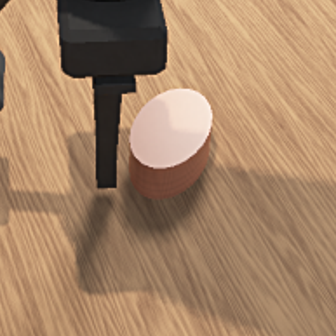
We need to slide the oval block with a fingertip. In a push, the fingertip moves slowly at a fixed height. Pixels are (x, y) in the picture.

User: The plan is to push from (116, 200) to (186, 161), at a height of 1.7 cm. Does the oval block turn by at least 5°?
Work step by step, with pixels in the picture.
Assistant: In the picture, it goes mostly right.
The center of mass is at (170, 141). Projected to the push's height, it's at (171, 136).
The push's line passes below the center of mass.
Pushing right, below the center of mass, turns it counterclockwise.
Answer: Yes
